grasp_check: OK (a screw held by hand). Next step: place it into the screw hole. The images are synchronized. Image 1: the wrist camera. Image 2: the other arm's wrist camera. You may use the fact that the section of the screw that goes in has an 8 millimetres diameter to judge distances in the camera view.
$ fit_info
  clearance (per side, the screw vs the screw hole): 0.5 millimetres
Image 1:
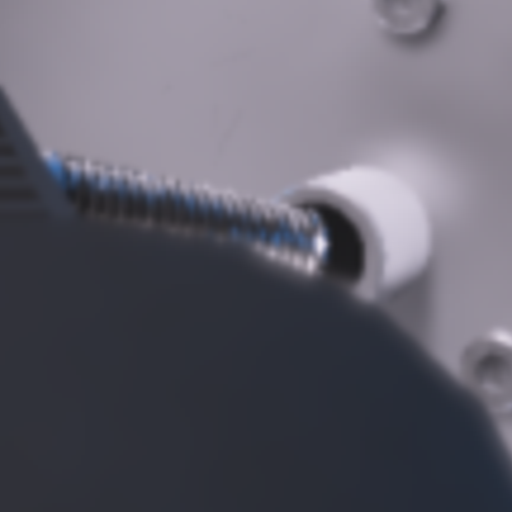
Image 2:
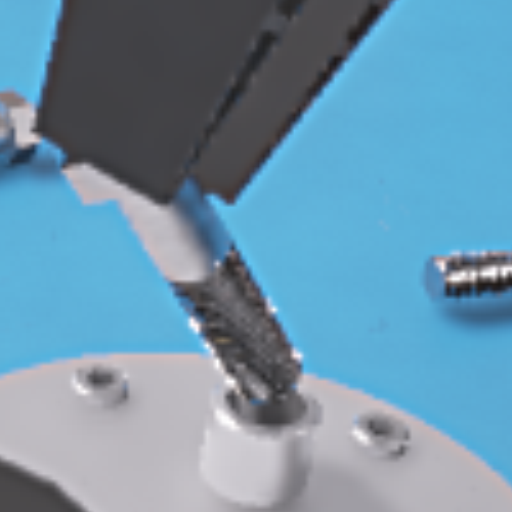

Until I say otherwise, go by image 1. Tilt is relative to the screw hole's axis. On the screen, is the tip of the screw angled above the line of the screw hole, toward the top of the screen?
No

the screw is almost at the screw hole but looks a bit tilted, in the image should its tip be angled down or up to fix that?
its tip should be angled up.

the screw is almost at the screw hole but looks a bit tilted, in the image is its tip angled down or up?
its tip is angled down.

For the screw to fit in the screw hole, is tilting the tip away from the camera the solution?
Yes

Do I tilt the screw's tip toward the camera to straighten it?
No.
